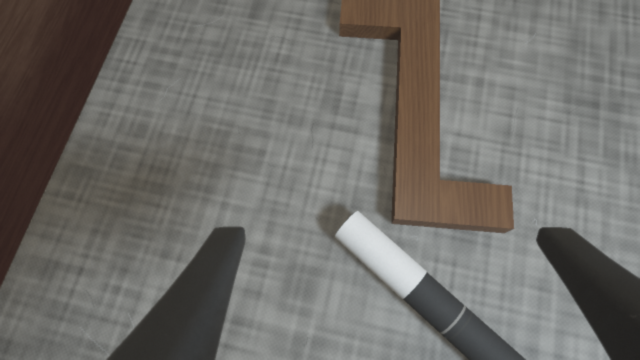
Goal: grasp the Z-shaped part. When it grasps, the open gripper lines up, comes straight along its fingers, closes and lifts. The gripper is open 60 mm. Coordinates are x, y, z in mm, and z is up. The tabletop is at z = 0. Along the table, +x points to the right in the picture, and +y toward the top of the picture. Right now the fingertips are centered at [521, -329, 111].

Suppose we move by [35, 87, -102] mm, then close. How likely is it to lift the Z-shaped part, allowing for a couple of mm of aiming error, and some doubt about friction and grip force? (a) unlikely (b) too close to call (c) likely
b

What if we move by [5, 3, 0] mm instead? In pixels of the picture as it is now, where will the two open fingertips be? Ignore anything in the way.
[268, 222] and [557, 222]

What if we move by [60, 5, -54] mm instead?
[455, 249] and [639, 249]

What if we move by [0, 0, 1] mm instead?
[244, 233] and [540, 233]

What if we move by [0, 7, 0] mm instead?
[247, 201] and [531, 201]
